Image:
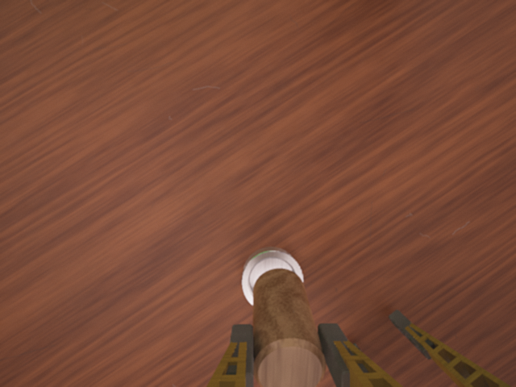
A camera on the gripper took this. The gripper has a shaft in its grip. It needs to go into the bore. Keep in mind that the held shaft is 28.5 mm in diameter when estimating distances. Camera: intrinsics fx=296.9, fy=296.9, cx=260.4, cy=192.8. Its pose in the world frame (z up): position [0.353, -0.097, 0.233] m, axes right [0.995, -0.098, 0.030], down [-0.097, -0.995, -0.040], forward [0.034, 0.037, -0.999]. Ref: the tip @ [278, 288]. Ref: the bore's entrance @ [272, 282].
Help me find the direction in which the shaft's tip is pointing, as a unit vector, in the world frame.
[0.03, 0.32, -0.95]
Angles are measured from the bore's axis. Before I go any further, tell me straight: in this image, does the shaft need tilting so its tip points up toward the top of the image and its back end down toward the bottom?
No
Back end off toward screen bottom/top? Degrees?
Toward screen bottom, 18°
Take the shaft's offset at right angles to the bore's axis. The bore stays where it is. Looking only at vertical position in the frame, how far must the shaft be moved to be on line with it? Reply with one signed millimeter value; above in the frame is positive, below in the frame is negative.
-7.0 mm
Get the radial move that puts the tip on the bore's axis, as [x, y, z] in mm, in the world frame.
[-0.9, -7.0, 0.0]
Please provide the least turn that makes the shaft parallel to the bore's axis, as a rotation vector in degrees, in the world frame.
[-18, 2, 0]
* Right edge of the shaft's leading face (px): [300, 288]
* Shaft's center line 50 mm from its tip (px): [288, 362]
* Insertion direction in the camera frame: [-0.03, 0.04, 1.00]
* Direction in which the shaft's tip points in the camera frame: [-0.03, -0.28, 0.96]
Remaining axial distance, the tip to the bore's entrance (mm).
Can't tell exactly from nearly end-on: roughly 37 to 59 mm. A look from the side would help.
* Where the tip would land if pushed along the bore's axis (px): [273, 271]
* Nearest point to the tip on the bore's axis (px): [278, 301]
